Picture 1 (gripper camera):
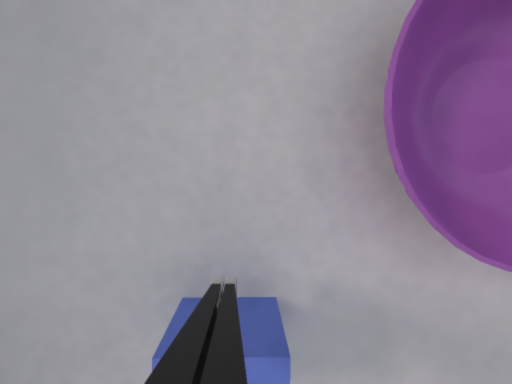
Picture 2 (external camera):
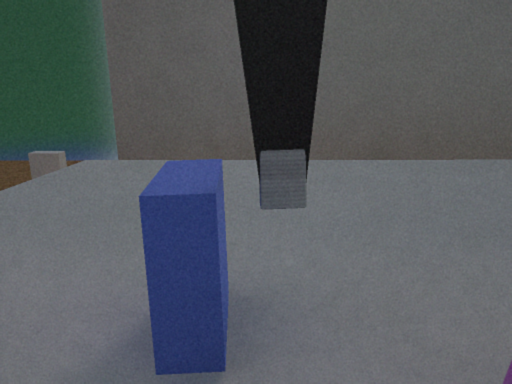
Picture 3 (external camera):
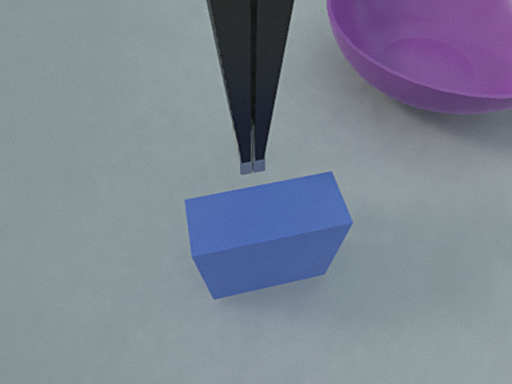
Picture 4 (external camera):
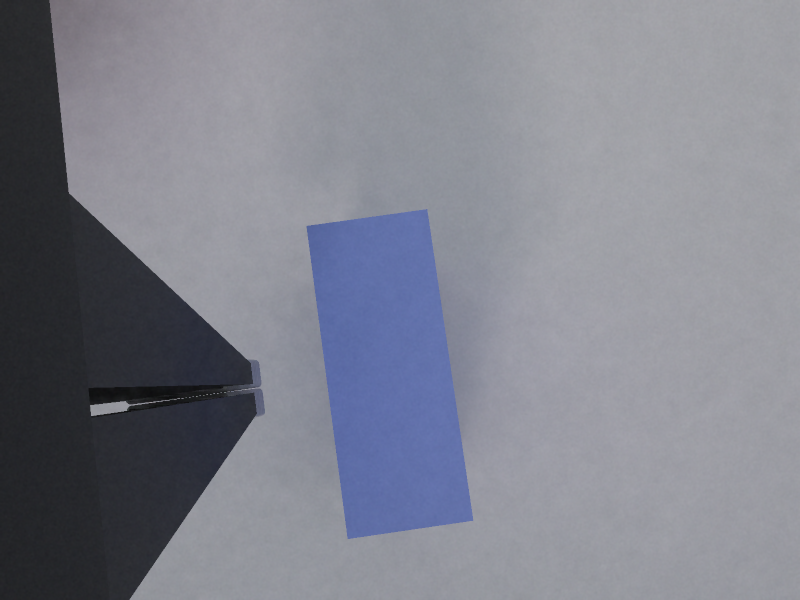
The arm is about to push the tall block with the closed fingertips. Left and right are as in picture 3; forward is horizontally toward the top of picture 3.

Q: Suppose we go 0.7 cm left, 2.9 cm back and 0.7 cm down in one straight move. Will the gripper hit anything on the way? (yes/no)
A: yes
